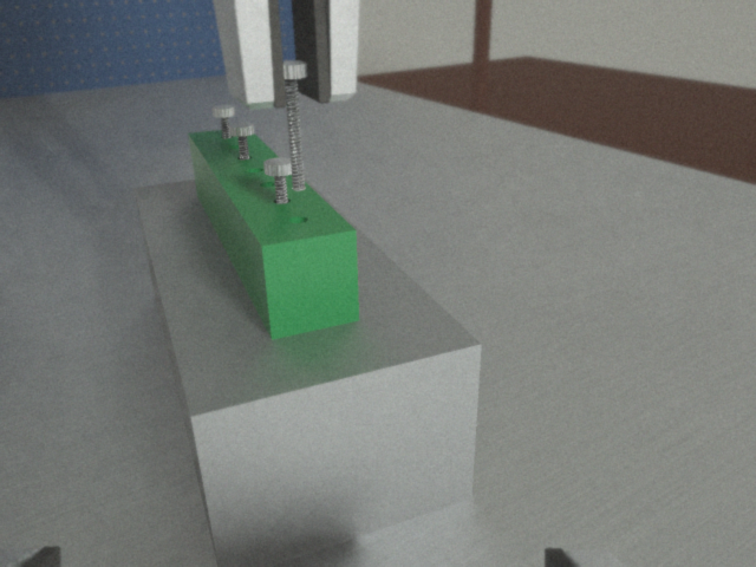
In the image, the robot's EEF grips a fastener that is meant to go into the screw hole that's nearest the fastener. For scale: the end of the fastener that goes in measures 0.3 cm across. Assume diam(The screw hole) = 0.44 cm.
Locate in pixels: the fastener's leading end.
[298, 189]

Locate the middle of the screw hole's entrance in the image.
[298, 219]

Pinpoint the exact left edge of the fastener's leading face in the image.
[292, 189]

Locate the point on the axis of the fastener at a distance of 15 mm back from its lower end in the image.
[293, 122]

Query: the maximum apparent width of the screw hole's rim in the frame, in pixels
19

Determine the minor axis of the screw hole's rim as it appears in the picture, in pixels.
7

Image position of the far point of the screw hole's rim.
[298, 216]

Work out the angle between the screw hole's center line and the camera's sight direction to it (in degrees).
69

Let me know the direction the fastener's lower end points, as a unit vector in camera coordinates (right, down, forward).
[0.02, 0.89, 0.45]

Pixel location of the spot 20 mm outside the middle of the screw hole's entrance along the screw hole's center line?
[291, 133]

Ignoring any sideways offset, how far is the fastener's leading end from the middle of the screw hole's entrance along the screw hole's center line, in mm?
7.4 mm

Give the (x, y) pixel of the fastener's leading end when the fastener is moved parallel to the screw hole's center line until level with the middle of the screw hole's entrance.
[301, 219]

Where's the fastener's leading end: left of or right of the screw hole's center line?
right

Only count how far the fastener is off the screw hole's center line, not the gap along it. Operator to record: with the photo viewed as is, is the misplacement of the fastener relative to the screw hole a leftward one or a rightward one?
Rightward
